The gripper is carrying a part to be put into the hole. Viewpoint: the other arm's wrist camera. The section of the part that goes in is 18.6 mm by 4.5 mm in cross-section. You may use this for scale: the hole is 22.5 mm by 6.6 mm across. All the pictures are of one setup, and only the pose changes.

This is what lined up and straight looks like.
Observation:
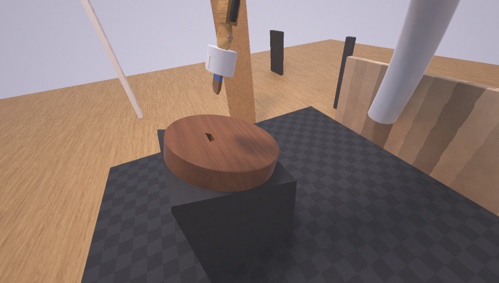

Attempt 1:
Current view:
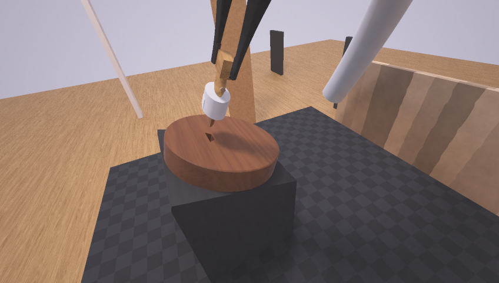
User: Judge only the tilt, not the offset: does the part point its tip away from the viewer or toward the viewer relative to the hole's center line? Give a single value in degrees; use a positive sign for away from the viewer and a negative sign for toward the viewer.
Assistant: 12.5

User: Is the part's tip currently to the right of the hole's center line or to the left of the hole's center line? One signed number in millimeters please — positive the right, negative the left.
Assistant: -2.1

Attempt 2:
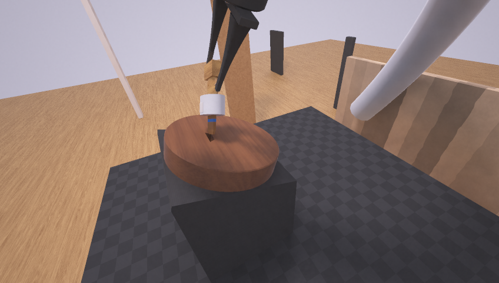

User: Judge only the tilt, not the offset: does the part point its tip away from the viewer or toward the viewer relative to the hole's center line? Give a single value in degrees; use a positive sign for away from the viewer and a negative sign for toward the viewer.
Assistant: -25.5

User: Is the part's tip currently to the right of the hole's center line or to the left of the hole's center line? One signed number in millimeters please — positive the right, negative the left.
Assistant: 1.9

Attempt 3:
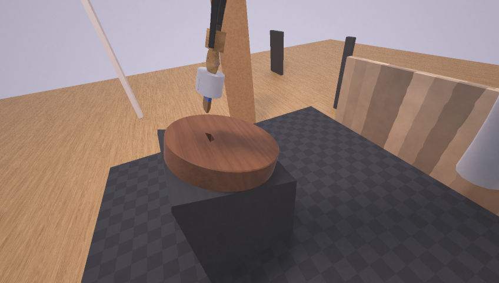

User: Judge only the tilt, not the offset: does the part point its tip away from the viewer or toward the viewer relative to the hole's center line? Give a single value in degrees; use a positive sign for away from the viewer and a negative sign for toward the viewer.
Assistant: 0.0

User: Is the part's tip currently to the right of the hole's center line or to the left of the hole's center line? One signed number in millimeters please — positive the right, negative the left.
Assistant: -7.9

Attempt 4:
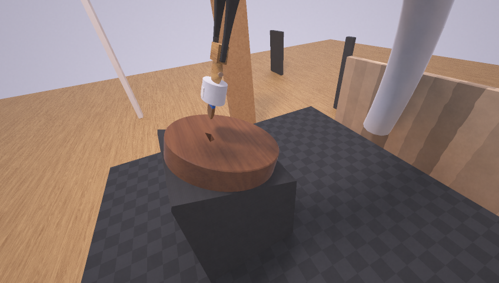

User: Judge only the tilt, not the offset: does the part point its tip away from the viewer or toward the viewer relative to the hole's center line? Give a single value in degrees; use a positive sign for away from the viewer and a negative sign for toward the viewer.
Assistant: 0.0

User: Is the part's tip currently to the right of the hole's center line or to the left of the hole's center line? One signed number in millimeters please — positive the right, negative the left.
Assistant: -2.7

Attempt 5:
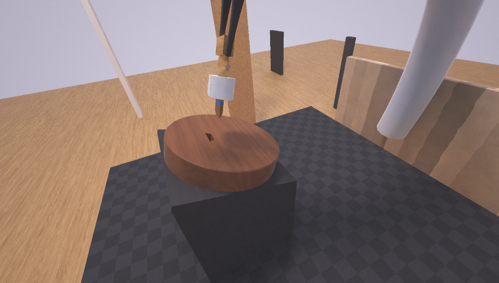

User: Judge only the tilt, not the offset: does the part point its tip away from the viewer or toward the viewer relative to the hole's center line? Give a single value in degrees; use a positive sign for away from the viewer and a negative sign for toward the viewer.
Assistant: -8.7

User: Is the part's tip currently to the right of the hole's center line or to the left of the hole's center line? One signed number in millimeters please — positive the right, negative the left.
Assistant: 6.2

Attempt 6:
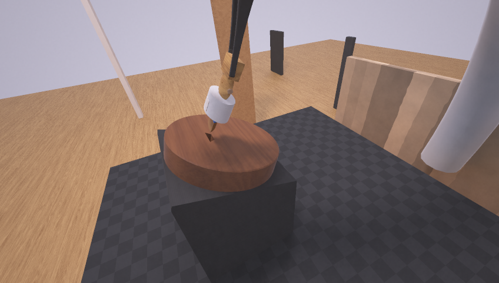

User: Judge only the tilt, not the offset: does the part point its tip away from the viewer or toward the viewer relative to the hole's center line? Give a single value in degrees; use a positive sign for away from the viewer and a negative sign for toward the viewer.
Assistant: 5.9

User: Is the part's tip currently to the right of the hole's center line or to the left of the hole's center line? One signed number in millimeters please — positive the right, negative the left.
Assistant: -1.0

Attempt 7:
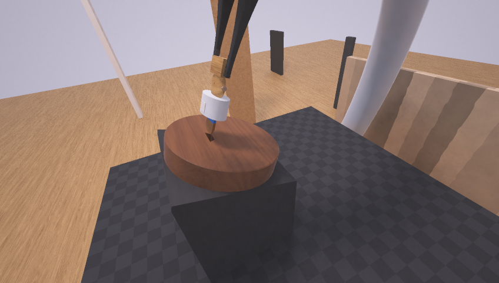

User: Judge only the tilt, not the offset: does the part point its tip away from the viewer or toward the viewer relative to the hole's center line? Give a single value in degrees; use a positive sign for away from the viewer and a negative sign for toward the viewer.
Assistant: -3.9

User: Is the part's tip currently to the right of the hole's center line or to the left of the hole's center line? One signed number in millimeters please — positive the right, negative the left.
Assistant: -1.1
